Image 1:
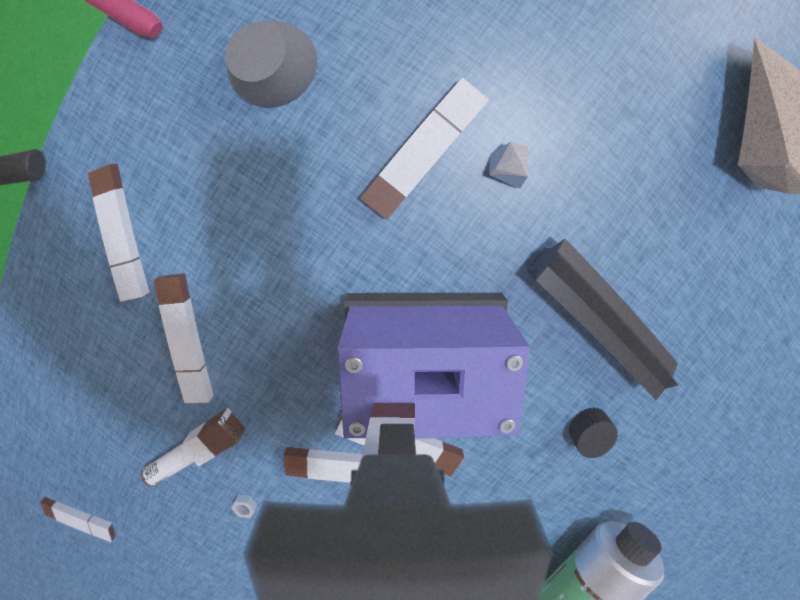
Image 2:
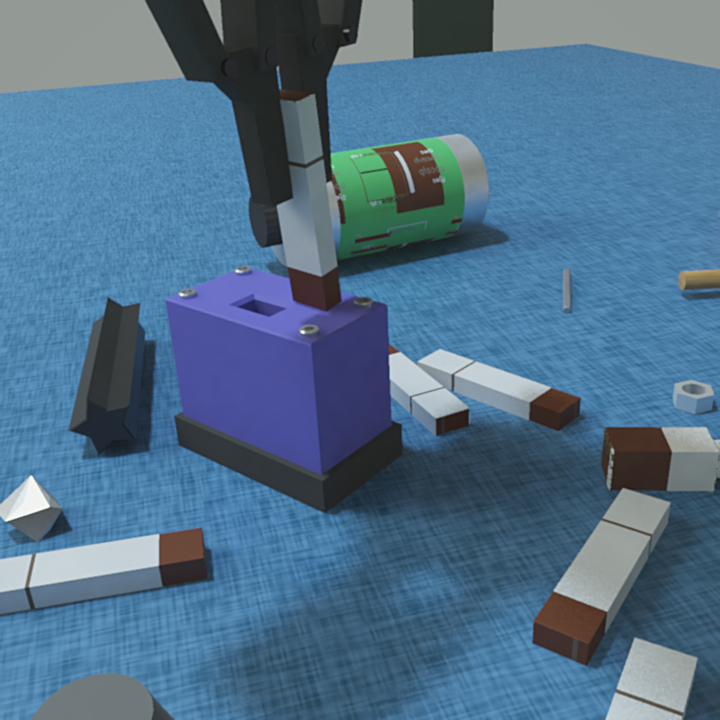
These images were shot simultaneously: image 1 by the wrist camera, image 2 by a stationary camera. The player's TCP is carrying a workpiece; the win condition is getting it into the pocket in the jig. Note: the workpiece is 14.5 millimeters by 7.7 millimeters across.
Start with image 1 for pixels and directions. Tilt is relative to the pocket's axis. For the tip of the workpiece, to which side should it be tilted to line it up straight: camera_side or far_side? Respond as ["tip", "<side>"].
["tip", "camera_side"]
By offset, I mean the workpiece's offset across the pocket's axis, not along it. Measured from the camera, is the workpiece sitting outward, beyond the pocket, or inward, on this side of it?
Outward
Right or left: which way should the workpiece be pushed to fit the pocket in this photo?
It should be pushed to the right.
